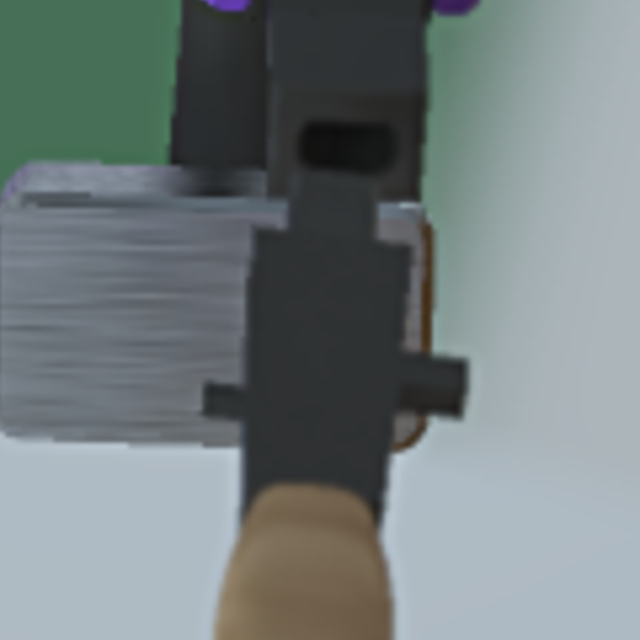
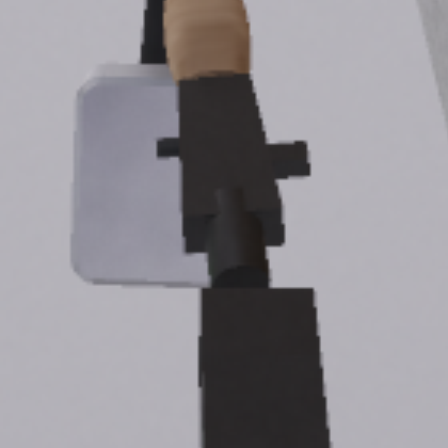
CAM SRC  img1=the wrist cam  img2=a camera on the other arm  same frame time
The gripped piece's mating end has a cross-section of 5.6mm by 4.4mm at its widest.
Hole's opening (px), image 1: (347, 147)
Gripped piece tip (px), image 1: (334, 190)
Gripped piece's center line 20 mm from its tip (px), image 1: (316, 441)
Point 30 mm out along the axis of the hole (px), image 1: (360, 515)
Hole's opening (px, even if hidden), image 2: (255, 323)
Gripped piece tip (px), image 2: (241, 285)
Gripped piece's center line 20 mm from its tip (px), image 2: (219, 128)
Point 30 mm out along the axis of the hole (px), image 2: (240, 93)
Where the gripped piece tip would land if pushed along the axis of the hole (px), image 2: (243, 330)
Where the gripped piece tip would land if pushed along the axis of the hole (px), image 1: (332, 136)
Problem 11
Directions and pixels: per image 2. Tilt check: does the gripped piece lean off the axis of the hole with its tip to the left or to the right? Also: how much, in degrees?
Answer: 4 degrees right
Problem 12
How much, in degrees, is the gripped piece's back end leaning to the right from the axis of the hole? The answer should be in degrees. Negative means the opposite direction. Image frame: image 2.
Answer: -4
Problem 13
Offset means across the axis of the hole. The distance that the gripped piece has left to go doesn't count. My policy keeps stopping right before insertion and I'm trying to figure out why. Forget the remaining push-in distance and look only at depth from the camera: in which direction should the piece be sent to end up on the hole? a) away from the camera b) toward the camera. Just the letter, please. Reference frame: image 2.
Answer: b
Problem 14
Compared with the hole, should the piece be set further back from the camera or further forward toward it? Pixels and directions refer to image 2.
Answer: Further forward
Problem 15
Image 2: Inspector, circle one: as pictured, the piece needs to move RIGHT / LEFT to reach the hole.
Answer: Right
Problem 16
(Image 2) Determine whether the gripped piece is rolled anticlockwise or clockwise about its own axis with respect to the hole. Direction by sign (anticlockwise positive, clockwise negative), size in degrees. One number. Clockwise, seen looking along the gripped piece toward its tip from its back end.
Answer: -3
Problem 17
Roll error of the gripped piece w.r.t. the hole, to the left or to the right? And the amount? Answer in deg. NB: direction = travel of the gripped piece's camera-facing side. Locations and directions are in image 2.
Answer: 3 degrees left
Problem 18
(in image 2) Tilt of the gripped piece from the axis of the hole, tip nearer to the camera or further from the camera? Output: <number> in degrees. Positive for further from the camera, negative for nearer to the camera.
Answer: 2
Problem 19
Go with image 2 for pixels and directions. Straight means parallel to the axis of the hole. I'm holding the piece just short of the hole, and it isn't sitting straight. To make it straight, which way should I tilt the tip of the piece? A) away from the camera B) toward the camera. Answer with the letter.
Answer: B
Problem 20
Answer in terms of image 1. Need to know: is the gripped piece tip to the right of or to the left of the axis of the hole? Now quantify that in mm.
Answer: 1 mm left
